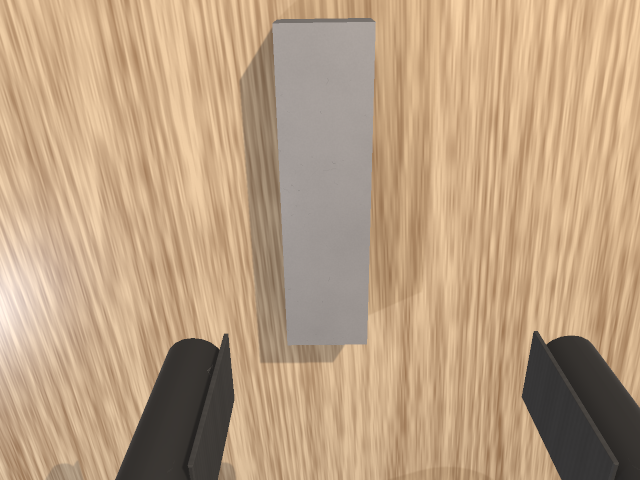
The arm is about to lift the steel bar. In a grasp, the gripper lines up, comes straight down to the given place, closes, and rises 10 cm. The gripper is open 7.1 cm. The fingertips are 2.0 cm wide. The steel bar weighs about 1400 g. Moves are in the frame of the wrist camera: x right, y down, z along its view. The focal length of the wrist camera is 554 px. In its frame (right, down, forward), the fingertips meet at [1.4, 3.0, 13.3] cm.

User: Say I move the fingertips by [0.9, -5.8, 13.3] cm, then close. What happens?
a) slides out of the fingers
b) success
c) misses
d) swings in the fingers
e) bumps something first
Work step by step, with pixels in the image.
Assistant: Open fingertips: [294, 183] and [441, 182]
Their height above the table: 1.8 cm
Way in: a finger hits the steel bar at [279, 176].
Answer: e

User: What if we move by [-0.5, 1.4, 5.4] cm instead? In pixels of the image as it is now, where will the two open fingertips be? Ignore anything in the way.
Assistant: [243, 372] and [453, 370]

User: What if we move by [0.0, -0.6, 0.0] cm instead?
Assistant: [231, 343] and [527, 341]

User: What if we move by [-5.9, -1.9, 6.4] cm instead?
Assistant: [95, 273] and [293, 272]
